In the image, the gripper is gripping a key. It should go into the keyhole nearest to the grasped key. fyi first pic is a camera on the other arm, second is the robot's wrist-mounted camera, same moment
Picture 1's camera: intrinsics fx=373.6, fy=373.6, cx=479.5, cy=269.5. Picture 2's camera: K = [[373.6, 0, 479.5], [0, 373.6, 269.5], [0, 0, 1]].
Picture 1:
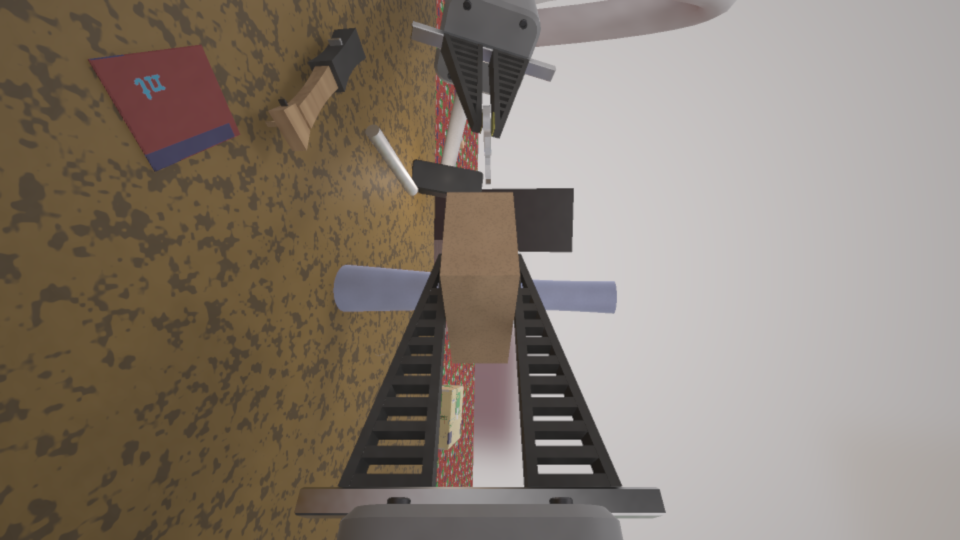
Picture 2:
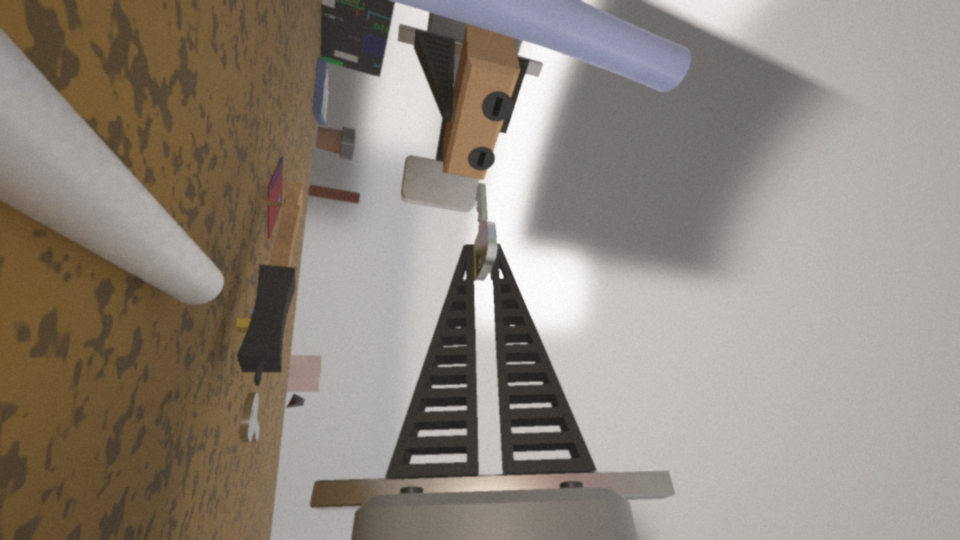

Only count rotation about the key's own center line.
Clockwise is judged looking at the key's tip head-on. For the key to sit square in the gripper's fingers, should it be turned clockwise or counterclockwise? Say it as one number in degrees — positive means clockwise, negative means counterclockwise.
19
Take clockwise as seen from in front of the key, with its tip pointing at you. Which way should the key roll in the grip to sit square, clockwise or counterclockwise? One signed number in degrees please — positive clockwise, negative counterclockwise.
19
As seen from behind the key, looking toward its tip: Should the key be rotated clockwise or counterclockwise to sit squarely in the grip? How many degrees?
19° counterclockwise
